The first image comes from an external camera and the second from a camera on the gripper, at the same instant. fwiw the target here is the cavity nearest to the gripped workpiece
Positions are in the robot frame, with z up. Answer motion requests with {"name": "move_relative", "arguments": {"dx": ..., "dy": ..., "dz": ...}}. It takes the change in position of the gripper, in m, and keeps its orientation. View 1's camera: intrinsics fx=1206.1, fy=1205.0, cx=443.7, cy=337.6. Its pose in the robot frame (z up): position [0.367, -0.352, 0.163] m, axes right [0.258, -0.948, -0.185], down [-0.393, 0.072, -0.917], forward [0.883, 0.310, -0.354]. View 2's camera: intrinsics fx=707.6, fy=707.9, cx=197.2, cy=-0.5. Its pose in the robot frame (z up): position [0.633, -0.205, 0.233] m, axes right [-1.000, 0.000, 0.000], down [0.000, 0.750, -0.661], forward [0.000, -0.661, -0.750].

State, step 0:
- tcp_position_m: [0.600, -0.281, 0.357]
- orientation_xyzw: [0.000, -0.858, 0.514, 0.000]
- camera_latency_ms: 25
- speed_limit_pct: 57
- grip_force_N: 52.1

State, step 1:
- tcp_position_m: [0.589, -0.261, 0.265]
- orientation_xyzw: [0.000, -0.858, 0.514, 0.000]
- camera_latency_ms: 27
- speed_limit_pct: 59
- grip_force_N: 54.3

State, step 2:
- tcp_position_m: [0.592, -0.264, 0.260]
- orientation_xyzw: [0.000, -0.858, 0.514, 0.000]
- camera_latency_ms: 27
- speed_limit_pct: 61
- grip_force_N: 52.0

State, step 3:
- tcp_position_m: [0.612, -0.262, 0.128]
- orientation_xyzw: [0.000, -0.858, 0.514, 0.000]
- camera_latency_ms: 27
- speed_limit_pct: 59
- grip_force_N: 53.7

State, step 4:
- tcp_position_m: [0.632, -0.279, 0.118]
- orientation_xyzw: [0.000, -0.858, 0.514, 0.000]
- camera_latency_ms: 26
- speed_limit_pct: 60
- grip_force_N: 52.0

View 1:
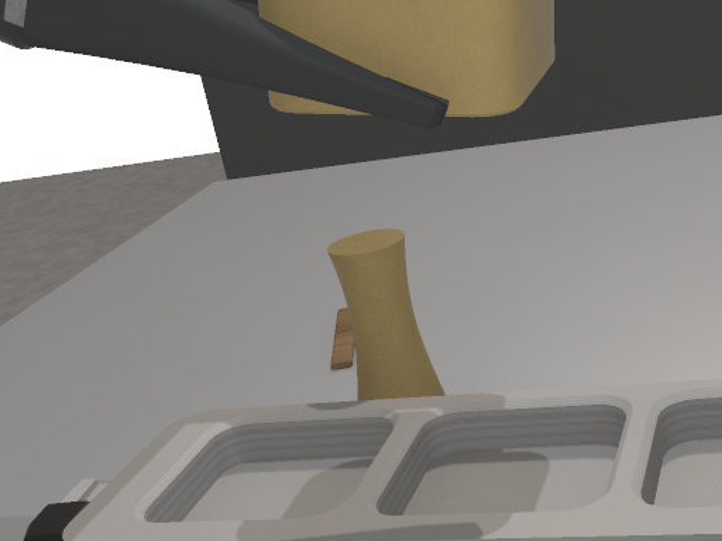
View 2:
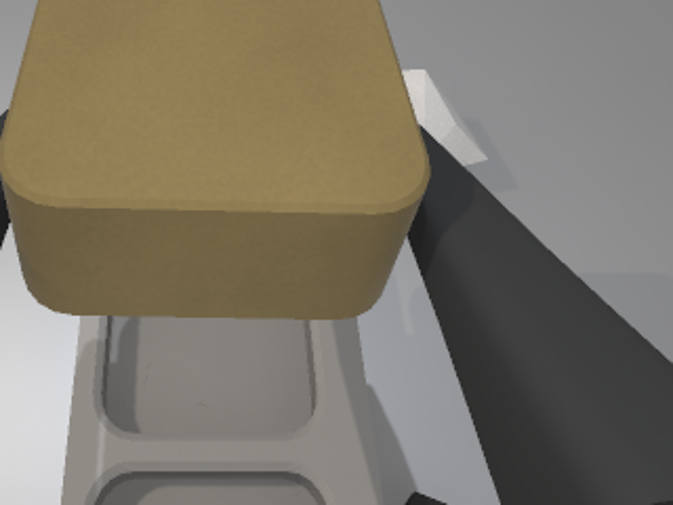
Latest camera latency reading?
26 ms

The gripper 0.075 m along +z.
{"name": "move_relative", "arguments": {"dx": 0.000, "dy": 0.000, "dz": 0.075}}

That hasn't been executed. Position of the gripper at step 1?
[0.589, -0.261, 0.265]

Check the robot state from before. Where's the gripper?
[0.632, -0.279, 0.118]
